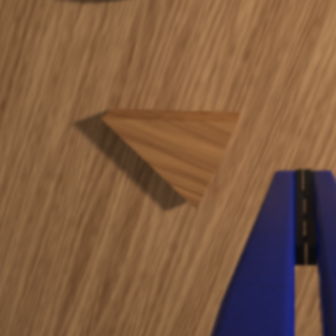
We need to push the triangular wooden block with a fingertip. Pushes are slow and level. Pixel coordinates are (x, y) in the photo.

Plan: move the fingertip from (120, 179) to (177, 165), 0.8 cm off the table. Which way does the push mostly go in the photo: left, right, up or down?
right

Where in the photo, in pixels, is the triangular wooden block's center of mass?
(181, 145)

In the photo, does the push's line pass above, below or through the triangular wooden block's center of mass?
Below it

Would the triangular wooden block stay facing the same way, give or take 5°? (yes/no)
no
